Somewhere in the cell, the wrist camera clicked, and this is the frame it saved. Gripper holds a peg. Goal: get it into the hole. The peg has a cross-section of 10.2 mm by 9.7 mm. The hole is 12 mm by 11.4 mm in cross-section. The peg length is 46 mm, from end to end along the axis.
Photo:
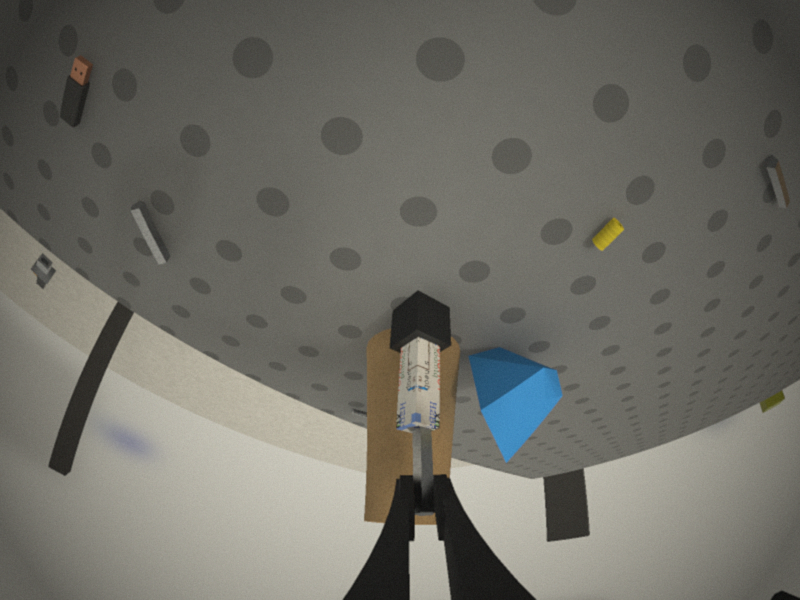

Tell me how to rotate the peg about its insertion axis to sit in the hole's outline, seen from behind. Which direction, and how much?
Clockwise, 16 degrees
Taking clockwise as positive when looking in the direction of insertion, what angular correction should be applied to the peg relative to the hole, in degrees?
16°
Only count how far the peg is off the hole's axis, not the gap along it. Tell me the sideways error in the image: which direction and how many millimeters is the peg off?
Right, 2.7 mm
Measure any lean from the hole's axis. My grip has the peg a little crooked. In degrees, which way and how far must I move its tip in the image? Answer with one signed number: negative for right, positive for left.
-3°
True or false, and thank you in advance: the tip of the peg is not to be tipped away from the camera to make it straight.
True
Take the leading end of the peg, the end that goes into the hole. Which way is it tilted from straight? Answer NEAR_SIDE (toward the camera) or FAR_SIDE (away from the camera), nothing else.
FAR_SIDE
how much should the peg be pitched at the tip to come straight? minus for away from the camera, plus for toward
+8°
